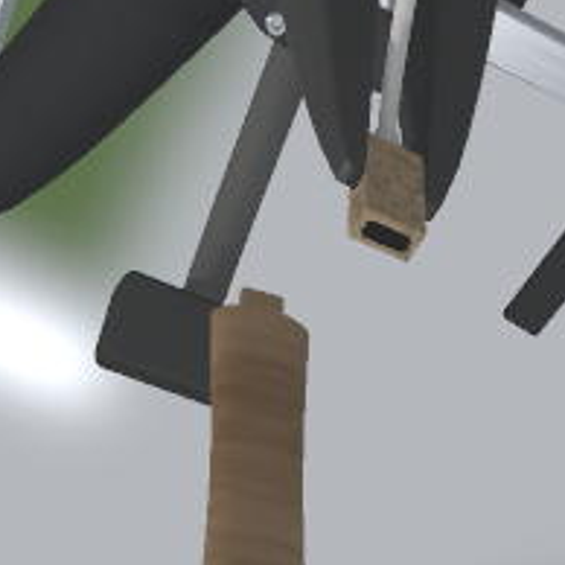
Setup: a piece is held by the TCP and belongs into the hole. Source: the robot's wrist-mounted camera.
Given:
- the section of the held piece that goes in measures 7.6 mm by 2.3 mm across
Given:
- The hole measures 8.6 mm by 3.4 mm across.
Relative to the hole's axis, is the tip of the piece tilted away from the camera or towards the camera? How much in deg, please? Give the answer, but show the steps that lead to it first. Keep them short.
If it were straight, the piece would be seen about 39° from end-on
It's seen about 38° from end-on
Its rear end leans 39 - 38 = 1° towards the camera, so its tip points away from the camera
=> Away, 1°
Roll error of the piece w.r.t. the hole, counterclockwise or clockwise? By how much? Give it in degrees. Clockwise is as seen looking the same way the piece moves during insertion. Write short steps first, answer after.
Across its tip, its midline runs from (239, 291) to (282, 302)
Matched to the hole, that would run from (240, 289) to (281, 304)
So it's rolled about 6° counterclockwise
=> Counterclockwise, 6°
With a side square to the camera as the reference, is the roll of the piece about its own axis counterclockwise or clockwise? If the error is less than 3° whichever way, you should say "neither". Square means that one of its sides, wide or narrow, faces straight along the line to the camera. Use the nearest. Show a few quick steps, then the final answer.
Across its tip, its midline runs from (239, 291) to (282, 302)
Square to the camera, that would run from (238, 296) to (284, 297)
So it's rolled about 17° clockwise
=> Clockwise
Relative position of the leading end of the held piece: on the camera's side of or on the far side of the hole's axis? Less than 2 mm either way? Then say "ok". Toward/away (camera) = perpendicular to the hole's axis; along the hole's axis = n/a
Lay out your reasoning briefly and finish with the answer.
Tip at (261, 296), hole at (386, 236)
Gap along the axis ≈ 8.3 mm
Pushed straight in, it lands at (264, 265)
Its miss has a component of 31.2 px away from the camera
Scale that way ≈ 5.11 px/mm
Offset = 31.2 / 5.11 = 6.1 mm
=> Far side
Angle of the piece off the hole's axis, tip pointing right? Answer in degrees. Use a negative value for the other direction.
-3
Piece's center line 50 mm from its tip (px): (255, 532)
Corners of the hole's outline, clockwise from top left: (368, 218), (414, 238), (404, 254), (358, 234)
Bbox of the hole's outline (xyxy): [358, 218, 414, 254]
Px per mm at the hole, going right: 6.1
